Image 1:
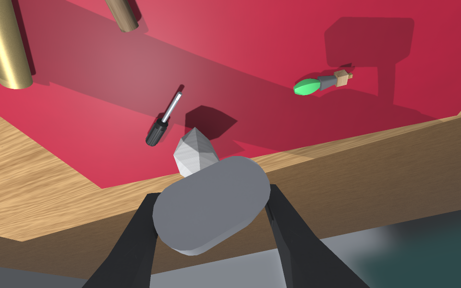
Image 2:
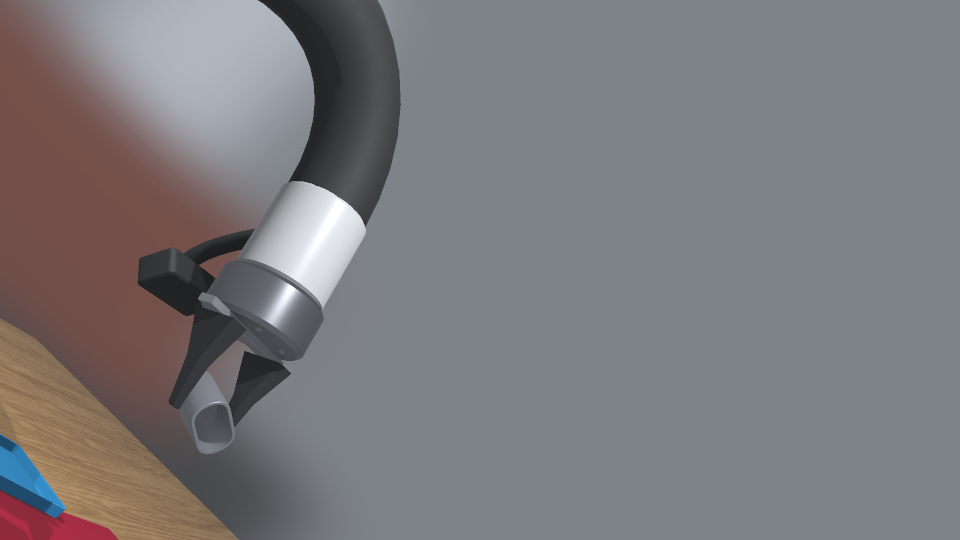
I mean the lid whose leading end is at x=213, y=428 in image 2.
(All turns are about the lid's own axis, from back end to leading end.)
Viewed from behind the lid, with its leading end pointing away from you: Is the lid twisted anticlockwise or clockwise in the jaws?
anticlockwise
